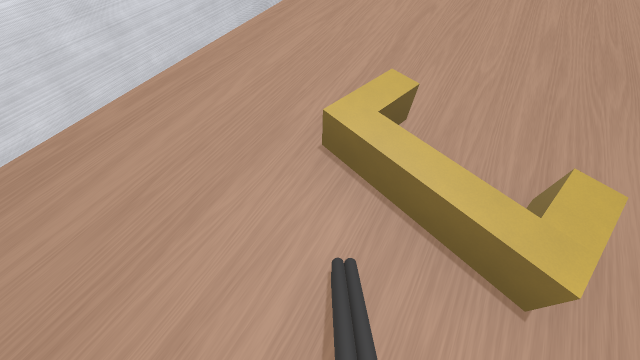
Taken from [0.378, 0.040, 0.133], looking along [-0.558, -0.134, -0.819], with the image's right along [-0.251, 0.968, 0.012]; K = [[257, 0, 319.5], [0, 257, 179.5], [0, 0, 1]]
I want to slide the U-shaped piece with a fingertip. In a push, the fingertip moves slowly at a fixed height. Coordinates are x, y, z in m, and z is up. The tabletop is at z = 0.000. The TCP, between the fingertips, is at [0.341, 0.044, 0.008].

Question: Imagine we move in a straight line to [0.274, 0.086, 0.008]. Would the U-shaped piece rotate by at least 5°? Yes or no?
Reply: No

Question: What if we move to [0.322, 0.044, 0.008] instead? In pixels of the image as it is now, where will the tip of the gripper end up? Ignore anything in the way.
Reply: [350, 234]
